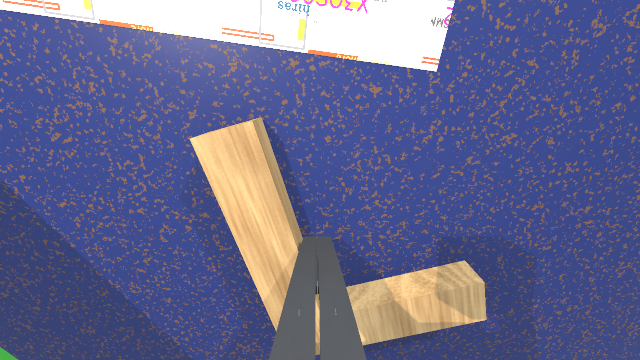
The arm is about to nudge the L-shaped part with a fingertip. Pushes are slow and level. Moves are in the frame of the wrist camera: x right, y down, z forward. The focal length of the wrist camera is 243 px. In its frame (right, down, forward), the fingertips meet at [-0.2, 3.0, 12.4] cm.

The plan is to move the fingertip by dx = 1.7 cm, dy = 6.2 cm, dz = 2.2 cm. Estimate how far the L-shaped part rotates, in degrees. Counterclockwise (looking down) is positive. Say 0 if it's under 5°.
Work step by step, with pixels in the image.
The push goes from [316, 239] to [345, 333].
In the image, it goes mostly down.
The center of mass is at [328, 274].
The push's line passes through the center of mass.
Pushing down, through the center of mass, slides it with almost no turn.
Answer: 0

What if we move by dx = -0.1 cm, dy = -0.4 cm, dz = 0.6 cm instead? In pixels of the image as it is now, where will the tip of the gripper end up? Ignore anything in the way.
[315, 228]

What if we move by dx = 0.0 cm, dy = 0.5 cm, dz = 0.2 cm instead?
[316, 249]

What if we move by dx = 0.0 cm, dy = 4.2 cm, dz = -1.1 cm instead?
[316, 334]
